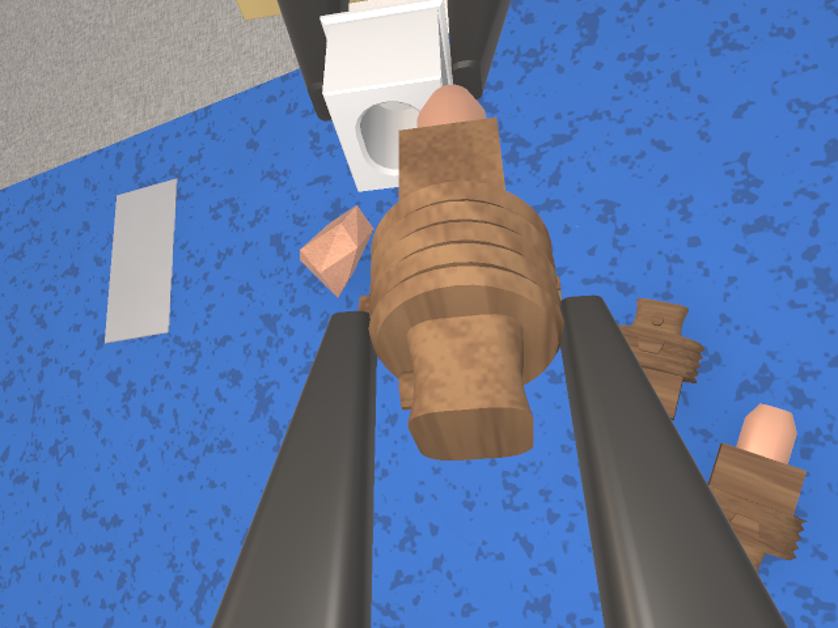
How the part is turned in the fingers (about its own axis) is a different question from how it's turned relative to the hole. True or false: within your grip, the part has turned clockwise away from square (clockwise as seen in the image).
False

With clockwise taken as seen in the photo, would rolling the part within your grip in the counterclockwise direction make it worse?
Yes

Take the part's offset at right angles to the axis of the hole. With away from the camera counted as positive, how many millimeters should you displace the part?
9 mm

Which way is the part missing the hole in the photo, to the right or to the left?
It's missing it to the right.

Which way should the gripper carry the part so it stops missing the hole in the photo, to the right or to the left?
It should carry it to the left.
